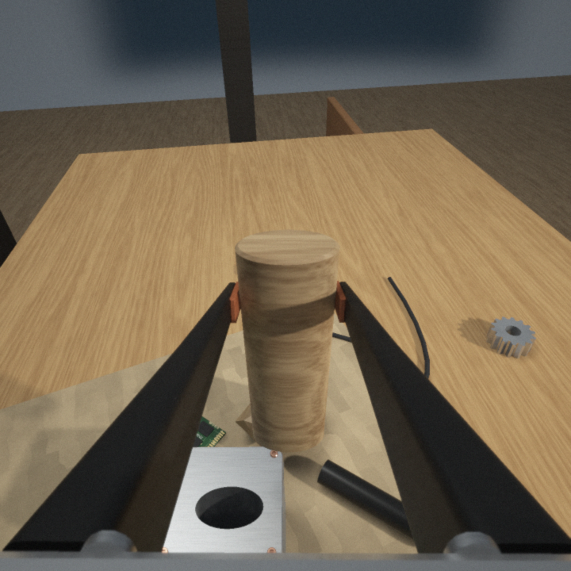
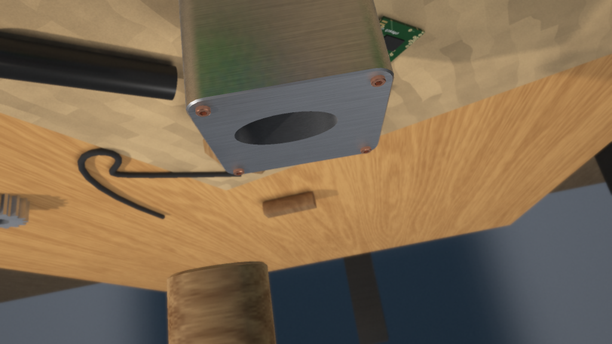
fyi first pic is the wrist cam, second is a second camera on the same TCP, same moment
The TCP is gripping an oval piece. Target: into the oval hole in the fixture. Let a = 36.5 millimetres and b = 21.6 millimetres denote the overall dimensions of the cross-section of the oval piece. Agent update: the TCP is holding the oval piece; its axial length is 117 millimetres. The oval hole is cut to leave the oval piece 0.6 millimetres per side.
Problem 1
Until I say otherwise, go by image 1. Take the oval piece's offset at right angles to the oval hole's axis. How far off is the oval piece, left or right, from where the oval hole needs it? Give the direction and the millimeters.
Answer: 35.9 mm right
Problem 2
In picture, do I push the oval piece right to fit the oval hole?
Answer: No
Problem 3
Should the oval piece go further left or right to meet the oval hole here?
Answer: left
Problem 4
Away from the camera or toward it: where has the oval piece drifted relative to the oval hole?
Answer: Away from it
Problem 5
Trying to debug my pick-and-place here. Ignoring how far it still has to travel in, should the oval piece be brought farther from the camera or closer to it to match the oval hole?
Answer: Closer
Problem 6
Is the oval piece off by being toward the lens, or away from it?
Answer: Away from the lens, 11.7 mm.
